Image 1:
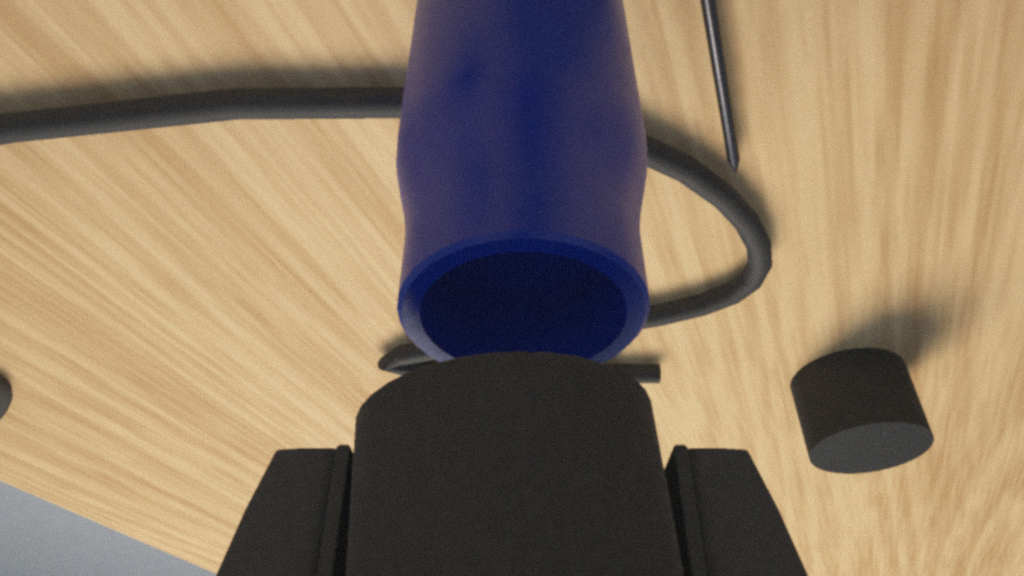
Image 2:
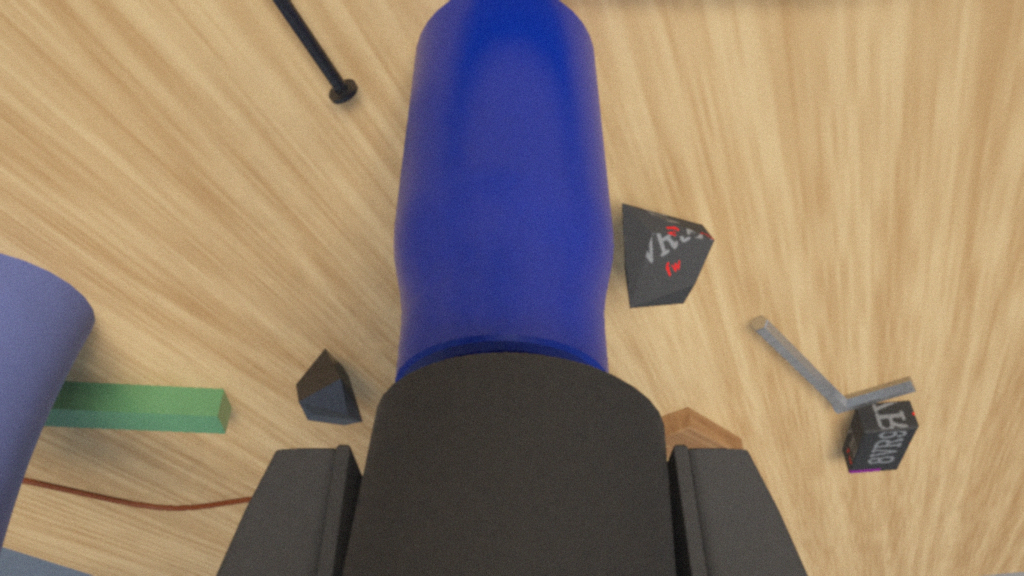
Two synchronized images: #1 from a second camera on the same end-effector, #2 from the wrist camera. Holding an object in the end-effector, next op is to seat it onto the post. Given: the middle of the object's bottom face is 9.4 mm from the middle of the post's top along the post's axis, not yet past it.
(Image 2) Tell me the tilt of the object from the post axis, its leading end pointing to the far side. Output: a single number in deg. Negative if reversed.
3

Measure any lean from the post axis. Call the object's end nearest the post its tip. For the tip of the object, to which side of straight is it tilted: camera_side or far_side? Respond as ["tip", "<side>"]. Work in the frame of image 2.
["tip", "far_side"]

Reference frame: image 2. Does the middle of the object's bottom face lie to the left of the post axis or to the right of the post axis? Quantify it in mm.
right, 2.2 mm

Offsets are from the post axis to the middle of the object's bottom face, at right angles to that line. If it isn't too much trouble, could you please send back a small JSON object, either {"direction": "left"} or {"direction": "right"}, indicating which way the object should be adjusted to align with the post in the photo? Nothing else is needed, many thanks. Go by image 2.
{"direction": "left"}

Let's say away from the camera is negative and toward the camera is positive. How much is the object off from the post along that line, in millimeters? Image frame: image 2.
+8.2 mm

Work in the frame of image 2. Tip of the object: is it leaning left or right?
Right.
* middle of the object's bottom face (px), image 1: [504, 422]
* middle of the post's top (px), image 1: [523, 319]
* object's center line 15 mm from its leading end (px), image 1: [512, 552]
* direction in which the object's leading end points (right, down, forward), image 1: [-0.06, -0.82, 0.56]
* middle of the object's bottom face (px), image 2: [519, 432]
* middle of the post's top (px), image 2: [502, 395]
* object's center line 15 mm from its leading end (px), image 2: [511, 555]
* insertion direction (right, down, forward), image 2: [0.00, -0.81, 0.59]
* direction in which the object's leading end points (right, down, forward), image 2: [0.06, -0.77, 0.63]
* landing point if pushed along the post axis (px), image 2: [518, 365]
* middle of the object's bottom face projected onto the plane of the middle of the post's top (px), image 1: [505, 356]
